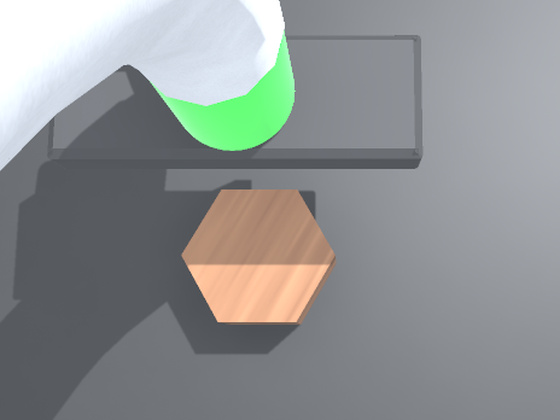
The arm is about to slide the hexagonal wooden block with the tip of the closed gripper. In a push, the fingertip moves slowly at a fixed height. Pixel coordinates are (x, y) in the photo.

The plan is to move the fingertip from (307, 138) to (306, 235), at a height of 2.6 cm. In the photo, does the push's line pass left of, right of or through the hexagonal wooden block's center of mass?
Right of it

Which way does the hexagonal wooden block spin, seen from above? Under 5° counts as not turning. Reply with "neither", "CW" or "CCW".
CW
